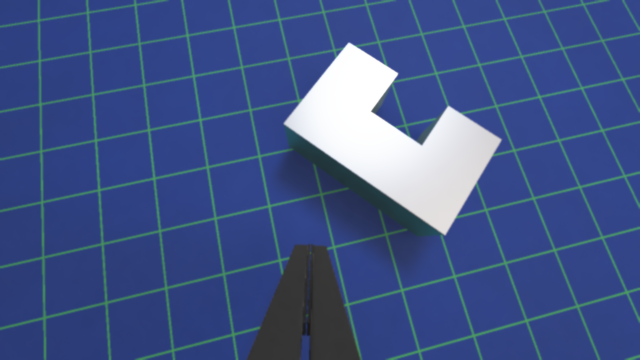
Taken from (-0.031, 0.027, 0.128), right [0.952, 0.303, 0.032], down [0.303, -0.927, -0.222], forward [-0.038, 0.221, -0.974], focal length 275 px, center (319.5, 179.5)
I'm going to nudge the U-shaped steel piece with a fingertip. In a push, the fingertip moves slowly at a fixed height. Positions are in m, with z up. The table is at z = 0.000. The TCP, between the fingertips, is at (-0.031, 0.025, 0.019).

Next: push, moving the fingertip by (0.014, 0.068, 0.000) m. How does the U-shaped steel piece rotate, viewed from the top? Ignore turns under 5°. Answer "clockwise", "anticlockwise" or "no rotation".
clockwise

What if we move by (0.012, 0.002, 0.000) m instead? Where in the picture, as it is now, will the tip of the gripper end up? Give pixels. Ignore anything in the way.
(341, 253)
